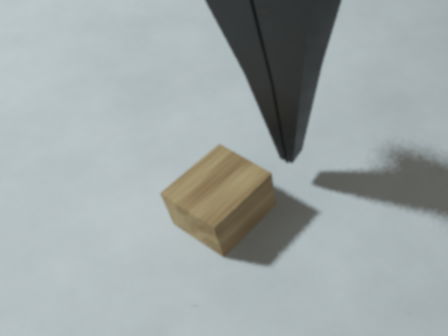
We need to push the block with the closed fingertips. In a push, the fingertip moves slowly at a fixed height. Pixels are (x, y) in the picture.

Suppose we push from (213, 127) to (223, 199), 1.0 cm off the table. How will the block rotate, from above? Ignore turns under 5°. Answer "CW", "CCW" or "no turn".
CW
